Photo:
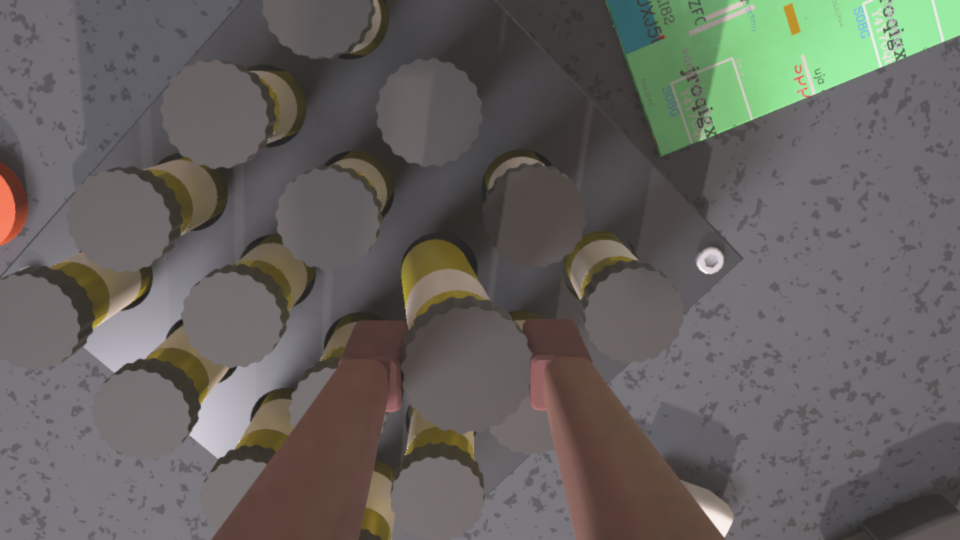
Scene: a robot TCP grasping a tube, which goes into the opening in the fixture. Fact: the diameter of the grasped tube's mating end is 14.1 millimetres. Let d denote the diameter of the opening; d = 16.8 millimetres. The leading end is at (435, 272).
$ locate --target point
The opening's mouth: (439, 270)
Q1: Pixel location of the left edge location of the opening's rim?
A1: (400, 270)

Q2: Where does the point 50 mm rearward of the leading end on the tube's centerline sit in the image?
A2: (458, 341)

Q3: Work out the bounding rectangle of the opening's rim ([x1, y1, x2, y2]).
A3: [400, 232, 477, 307]

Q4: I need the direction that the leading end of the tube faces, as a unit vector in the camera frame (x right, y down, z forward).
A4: [-0.12, -0.21, 0.97]

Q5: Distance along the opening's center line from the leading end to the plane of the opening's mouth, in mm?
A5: Hard to tell when looking along the axis: probably 0 to 12 mm. A side view would help.

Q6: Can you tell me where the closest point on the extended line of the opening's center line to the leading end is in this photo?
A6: (438, 279)

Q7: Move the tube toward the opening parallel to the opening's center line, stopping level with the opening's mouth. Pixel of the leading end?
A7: (436, 263)

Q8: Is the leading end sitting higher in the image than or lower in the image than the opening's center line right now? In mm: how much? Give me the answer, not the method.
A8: higher, 1.5 mm

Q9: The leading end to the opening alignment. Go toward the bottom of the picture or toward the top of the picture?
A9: down

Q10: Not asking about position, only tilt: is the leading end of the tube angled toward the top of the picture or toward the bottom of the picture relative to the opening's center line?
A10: down

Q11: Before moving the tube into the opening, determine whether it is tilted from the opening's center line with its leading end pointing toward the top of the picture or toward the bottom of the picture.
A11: down

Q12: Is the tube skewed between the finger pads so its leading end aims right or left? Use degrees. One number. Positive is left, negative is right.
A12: +6

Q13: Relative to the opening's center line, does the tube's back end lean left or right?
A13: right

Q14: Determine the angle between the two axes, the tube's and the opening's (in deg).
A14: 6°
